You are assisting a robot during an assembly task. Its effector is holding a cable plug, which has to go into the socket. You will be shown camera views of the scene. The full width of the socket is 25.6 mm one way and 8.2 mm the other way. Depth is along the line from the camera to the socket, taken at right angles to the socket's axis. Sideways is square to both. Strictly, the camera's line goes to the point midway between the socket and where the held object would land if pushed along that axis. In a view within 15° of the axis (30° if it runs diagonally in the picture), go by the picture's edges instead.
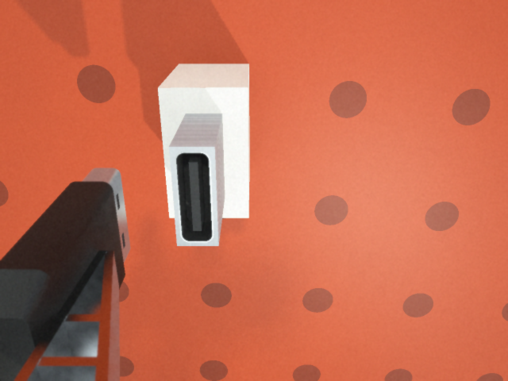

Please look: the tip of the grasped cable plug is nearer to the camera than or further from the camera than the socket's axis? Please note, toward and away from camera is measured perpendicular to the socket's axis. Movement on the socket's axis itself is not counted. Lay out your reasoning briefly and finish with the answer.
Leading end at (111, 211), socket at (194, 199)
Gap along the axis ≈ 1.2 mm
Pushed straight in, it lands at (112, 209)
Its miss has a component of 41.7 px further from the camera
Scale that way ≈ 3.36 px/mm
Offset = 41.7 / 3.36 = 12.4 mm
=> Further
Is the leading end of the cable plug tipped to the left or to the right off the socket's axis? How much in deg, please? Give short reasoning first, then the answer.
Leading end at (111, 211)
50 mm back along its center line: (22, 356)
If it were straight, that would be at (23, 356)
The difference has a component of 1.4 px to the left
At about 6.49 px/mm, that's 1.4 / 6.49 = 0.2 mm
Its tail end leans asin(0.2 / 50) = 0° that way
=> 0 degrees
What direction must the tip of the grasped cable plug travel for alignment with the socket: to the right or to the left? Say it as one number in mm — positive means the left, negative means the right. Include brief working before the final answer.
Leading end at (111, 211), socket at (194, 199)
Gap along the axis ≈ 1.2 mm
Pushed straight in, it lands at (112, 209)
Its miss has a component of 70.9 px to the left
Scale that way ≈ 3.89 px/mm
Offset = 70.9 / 3.89 = 18.2 mm
=> -18.2
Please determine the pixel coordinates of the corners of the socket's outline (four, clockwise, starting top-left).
(175, 152), (208, 152), (212, 241), (182, 241)
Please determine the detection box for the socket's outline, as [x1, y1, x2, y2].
[175, 152, 212, 241]
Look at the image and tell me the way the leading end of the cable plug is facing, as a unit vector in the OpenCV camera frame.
[0.00, -0.42, 0.91]
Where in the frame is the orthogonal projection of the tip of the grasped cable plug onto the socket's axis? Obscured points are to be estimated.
(194, 201)
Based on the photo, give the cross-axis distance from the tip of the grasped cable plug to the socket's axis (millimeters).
22.1 mm
